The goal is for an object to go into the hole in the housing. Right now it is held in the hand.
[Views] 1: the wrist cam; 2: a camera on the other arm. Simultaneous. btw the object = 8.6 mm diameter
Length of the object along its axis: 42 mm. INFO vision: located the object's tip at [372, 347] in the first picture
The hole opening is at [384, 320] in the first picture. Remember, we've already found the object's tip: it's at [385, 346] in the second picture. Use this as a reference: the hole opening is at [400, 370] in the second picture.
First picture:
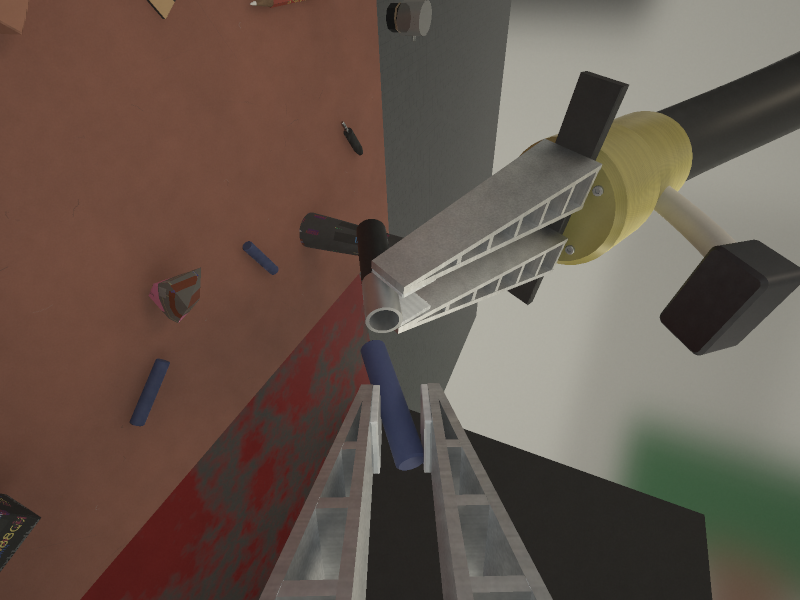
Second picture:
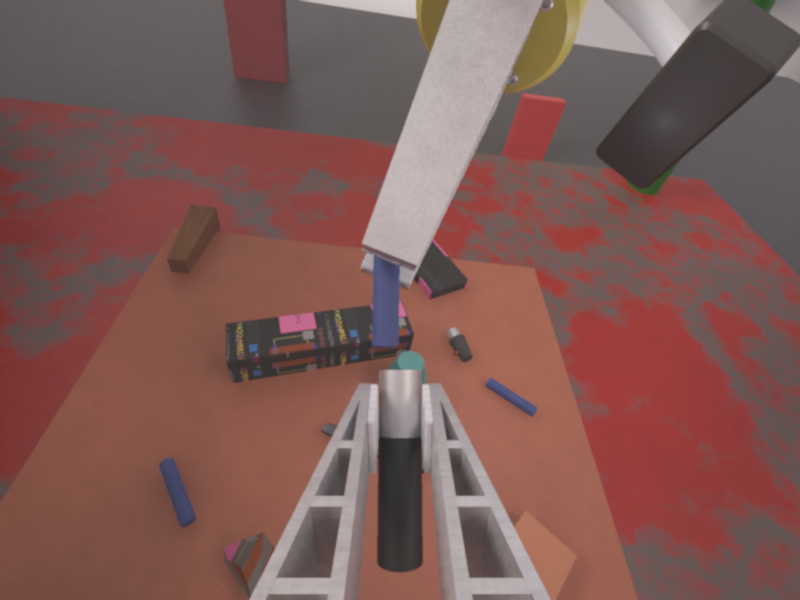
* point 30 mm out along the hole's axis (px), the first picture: [395, 395]
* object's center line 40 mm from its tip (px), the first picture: [409, 457]
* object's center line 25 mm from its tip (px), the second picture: [386, 268]
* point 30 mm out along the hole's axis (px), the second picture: [400, 275]
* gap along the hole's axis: 8 mm
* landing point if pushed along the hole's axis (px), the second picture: [385, 370]
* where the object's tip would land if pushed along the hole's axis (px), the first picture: [370, 330]
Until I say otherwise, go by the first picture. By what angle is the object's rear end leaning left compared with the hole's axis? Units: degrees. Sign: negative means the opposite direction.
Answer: -10
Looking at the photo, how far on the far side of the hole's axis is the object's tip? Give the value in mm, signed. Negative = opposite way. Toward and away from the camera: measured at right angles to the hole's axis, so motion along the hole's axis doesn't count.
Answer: +4
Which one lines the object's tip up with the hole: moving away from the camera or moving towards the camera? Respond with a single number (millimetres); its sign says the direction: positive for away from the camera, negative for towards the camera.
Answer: -4
